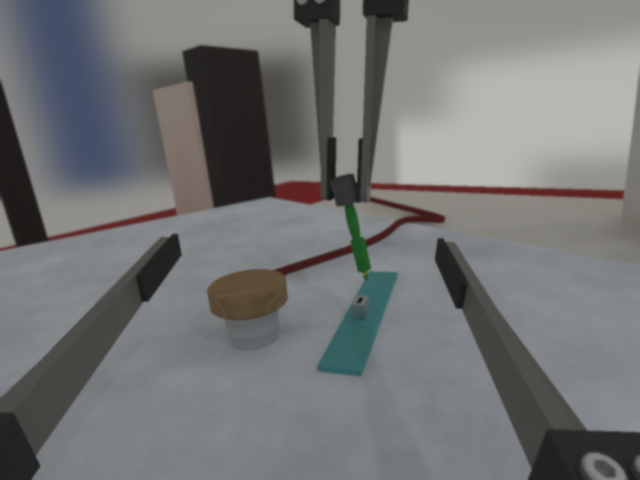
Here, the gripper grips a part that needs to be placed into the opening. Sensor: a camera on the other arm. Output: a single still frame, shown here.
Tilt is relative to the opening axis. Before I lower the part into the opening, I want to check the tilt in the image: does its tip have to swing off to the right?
No
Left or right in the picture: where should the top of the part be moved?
Right
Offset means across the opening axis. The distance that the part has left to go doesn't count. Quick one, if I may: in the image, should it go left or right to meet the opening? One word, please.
left
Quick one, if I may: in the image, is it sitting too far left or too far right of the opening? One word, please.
right
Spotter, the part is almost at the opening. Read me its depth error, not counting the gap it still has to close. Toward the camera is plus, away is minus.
-3.6 mm
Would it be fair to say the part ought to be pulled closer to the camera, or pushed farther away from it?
pulled
